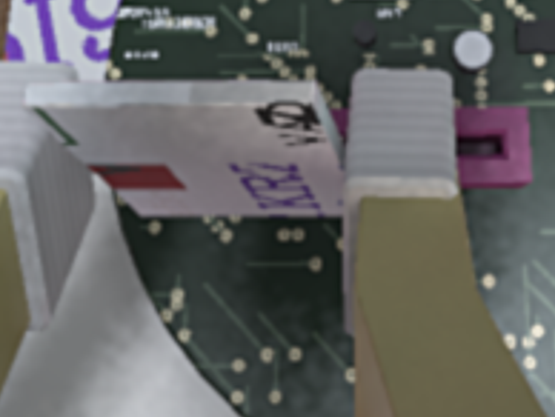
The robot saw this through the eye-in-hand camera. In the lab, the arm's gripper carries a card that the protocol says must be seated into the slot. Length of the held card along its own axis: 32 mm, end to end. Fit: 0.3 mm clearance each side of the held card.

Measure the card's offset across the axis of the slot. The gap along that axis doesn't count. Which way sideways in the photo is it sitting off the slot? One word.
left
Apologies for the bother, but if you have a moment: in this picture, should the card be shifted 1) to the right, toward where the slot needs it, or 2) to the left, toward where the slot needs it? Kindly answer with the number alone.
1
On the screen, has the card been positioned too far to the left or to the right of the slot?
It has been positioned too far to the left.
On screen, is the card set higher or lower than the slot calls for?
lower
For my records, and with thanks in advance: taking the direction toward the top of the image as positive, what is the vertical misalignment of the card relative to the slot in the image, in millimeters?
-9.4 mm
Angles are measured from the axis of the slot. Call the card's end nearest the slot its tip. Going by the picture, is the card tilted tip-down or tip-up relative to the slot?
tip-down
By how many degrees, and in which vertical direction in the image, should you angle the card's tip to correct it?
13° up
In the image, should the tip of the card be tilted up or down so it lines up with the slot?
up
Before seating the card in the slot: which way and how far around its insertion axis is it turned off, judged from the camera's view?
clockwise 2°
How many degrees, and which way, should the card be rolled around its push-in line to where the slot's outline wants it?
2° counterclockwise.
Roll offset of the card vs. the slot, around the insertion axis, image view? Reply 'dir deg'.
cw 2
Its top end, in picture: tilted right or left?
left
